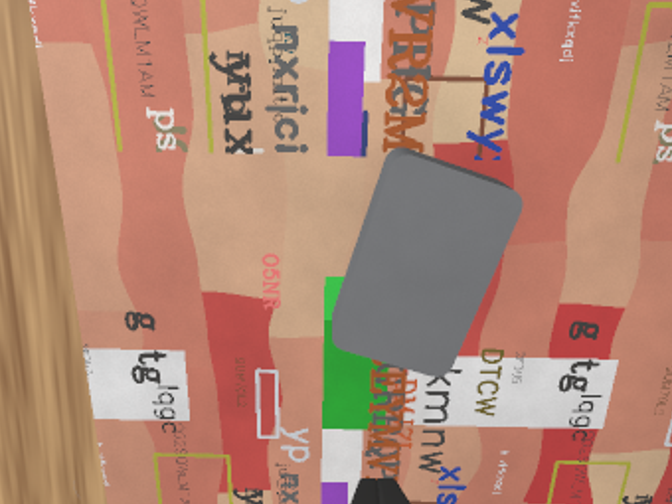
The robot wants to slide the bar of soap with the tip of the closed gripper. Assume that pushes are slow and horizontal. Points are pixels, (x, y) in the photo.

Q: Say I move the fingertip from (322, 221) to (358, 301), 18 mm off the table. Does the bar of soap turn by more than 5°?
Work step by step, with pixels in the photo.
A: In the photo, it goes mostly down.
The center of mass is at (419, 265). Projected to the push's height, it's at (421, 270).
The push's line passes left of the center of mass.
Pushing down, left of the center of mass, turns it counterclockwise.
Answer: Yes.
